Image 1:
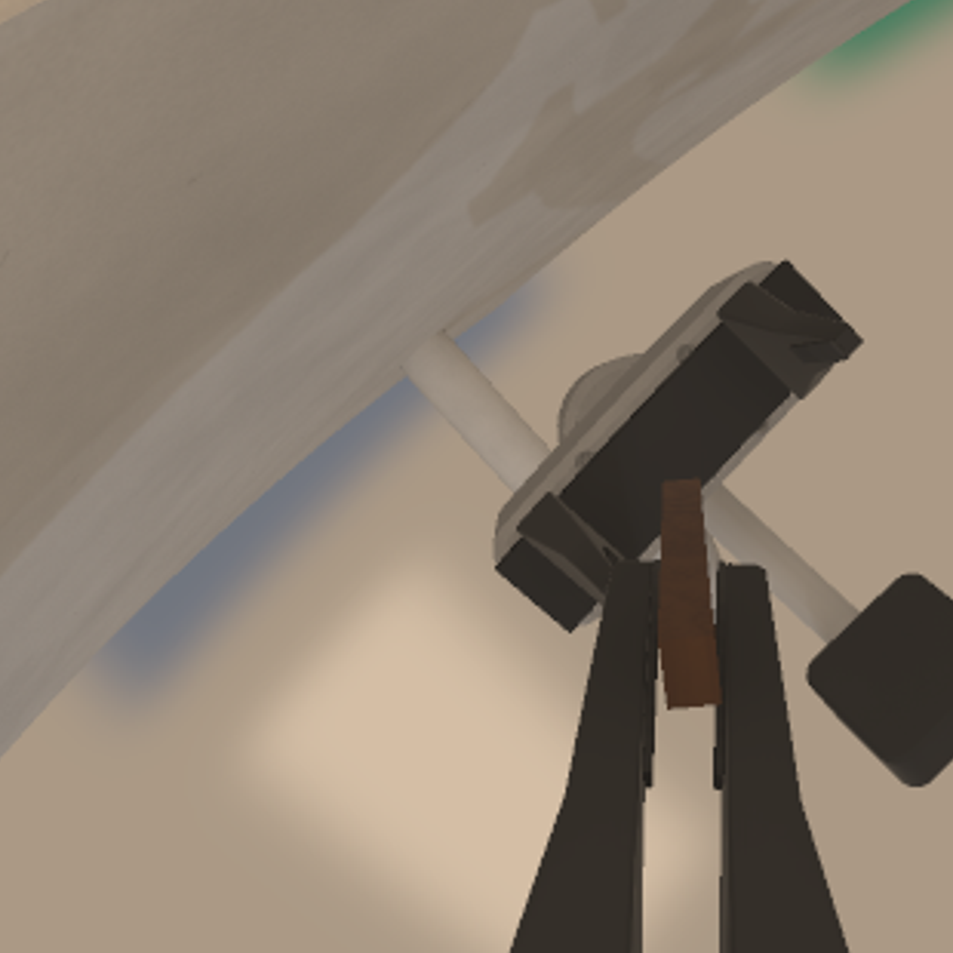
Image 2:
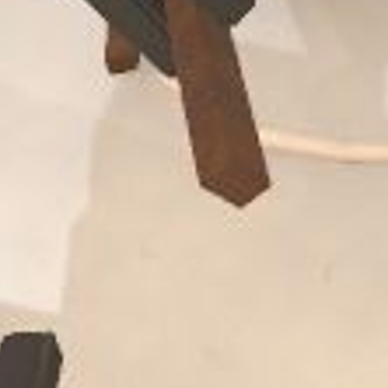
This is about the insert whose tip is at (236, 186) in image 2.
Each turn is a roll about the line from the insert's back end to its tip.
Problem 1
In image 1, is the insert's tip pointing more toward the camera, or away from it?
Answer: away

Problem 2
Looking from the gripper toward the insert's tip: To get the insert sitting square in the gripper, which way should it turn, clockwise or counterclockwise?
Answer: clockwise

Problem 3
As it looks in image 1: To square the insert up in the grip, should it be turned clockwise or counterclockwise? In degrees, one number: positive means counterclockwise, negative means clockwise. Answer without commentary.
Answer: -7
